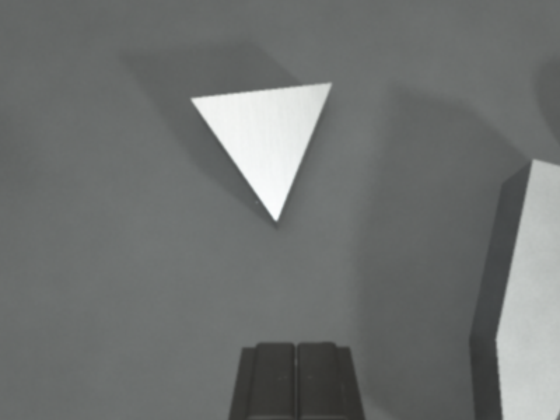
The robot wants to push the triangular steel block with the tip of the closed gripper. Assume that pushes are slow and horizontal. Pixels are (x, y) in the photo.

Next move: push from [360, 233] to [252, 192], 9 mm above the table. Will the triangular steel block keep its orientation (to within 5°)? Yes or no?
No
